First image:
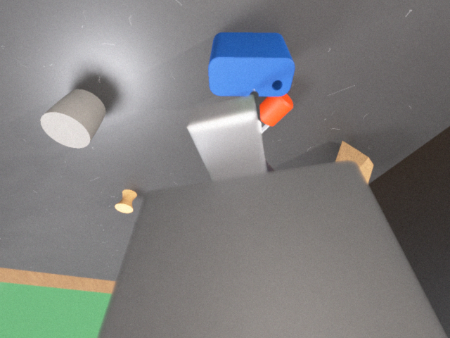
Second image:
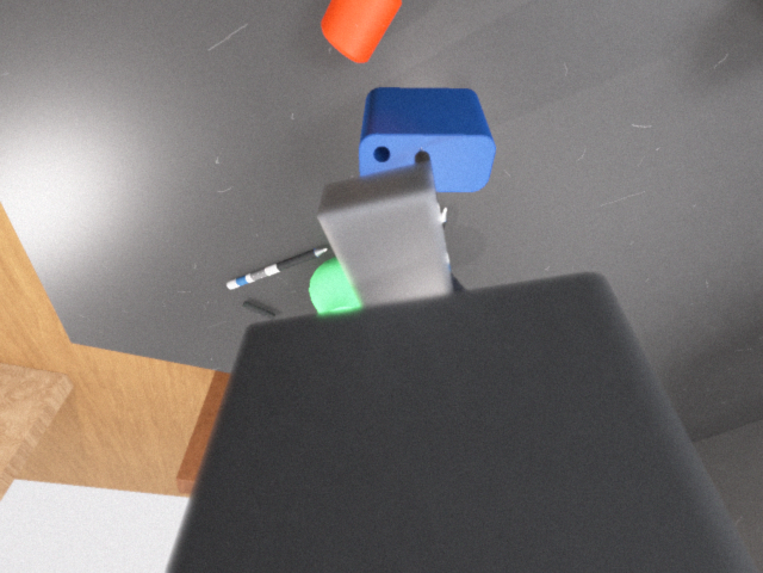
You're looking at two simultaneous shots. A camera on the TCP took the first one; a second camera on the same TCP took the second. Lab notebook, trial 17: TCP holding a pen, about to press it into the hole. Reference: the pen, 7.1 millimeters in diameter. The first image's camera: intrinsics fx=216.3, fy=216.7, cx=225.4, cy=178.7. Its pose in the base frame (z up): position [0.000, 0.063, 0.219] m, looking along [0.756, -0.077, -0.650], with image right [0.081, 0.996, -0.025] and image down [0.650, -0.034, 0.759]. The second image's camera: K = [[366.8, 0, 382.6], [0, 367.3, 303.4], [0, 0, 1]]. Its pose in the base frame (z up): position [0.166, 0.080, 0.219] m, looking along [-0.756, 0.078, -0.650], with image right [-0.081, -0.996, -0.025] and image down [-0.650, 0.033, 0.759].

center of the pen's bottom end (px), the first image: (253, 89)
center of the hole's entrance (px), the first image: (277, 85)
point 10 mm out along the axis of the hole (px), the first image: (278, 91)
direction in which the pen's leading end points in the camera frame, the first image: [0.06, -0.75, 0.65]
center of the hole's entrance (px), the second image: (381, 154)
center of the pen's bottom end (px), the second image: (420, 148)
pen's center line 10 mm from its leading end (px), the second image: (422, 159)
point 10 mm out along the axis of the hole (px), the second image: (381, 165)
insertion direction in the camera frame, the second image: [0.03, -0.76, 0.65]
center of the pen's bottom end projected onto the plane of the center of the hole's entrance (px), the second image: (420, 147)
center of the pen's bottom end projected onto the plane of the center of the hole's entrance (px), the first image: (253, 89)
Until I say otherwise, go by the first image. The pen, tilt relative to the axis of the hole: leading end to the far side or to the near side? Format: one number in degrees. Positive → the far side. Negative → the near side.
1.0
